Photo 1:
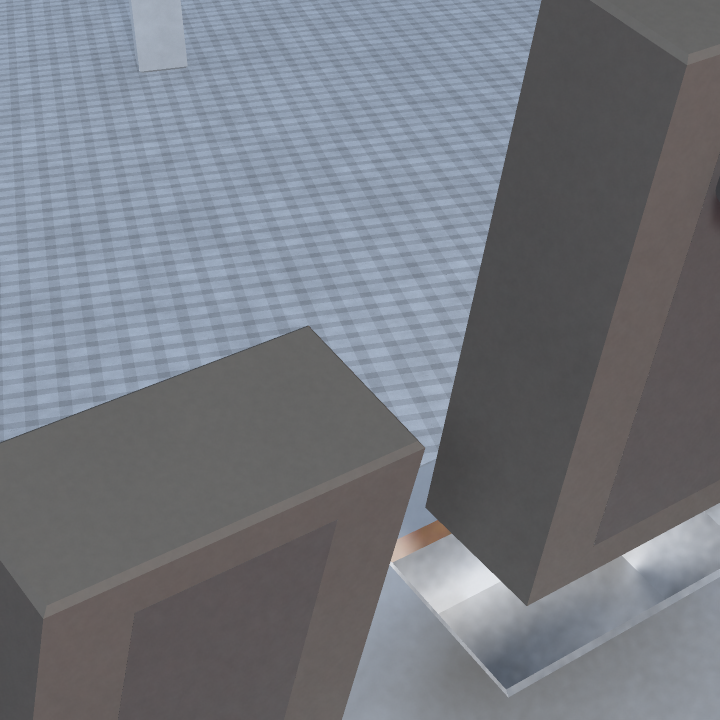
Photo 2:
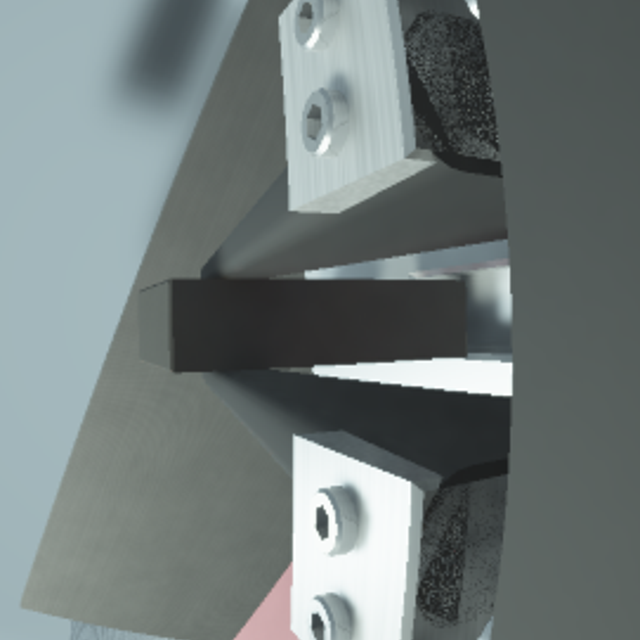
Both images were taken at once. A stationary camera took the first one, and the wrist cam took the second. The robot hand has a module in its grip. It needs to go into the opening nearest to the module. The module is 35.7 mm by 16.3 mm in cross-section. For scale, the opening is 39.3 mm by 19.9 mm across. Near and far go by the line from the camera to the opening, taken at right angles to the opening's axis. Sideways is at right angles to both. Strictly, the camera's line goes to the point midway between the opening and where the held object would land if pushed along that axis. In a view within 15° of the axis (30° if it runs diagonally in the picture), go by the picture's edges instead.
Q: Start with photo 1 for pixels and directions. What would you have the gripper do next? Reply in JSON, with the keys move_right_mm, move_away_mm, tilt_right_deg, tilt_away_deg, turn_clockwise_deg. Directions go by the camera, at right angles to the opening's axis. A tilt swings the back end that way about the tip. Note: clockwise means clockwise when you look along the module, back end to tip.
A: {"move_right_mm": 0.6, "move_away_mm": 2.3, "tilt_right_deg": 4, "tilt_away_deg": -2, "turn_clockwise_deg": 0}

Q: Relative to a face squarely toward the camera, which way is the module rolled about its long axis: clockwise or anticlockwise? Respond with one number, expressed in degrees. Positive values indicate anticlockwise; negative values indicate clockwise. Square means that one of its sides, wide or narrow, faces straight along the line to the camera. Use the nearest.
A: -34
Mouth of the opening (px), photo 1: [578, 548]
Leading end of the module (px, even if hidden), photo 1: [594, 498]
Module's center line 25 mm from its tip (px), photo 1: [649, 322]
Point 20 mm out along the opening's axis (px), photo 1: [628, 428]
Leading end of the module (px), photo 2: [420, 320]
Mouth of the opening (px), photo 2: [460, 312]
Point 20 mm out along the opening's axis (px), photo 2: [394, 320]
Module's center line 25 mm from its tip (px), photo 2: [329, 322]
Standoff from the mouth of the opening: 11 mm
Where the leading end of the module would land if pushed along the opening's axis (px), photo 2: [454, 315]
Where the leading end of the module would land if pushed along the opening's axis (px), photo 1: [568, 560]

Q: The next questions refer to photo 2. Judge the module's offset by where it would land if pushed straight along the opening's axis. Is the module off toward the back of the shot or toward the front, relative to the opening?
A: Toward the back

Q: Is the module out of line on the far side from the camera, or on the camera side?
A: On the far side from the camera, 2 mm.
